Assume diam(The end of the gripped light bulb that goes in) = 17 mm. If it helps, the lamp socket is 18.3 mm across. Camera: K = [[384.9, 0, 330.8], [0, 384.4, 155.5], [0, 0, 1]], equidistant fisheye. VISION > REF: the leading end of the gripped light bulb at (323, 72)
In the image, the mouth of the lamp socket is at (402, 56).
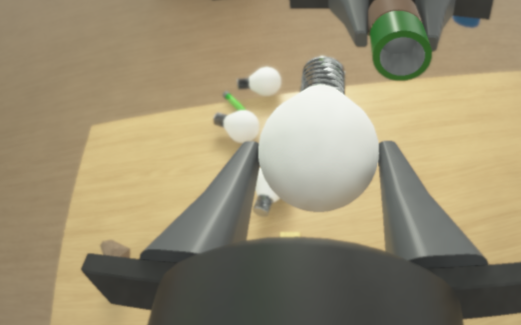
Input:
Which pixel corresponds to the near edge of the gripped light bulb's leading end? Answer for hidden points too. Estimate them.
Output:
(321, 56)
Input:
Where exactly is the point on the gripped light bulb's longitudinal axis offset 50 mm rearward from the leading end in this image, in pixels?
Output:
(317, 179)
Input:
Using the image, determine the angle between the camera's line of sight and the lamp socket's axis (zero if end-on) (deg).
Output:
33.0 degrees
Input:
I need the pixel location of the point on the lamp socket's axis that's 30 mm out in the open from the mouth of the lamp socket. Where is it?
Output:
(412, 103)
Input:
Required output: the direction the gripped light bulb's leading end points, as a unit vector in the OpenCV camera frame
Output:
[0.03, -0.80, 0.60]
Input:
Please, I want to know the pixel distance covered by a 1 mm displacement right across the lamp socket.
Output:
2.5
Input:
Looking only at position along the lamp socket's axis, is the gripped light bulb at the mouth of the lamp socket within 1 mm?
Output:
no
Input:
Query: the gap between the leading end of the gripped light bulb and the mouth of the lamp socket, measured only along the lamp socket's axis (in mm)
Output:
8.0 mm
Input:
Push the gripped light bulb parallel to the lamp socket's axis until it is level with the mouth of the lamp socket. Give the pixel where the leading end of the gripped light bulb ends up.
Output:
(324, 61)
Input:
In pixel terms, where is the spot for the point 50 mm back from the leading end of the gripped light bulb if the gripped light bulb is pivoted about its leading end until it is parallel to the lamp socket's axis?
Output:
(317, 169)
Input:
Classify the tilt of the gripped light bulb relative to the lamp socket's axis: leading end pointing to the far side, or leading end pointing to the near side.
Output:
near side
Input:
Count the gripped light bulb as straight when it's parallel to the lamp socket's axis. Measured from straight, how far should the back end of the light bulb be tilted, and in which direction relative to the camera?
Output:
5.9°, toward the camera
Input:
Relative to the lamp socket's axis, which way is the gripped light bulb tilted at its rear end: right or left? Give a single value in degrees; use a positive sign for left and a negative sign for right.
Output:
0.9
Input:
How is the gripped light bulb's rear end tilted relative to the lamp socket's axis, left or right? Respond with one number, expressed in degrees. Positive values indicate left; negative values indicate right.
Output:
0.9
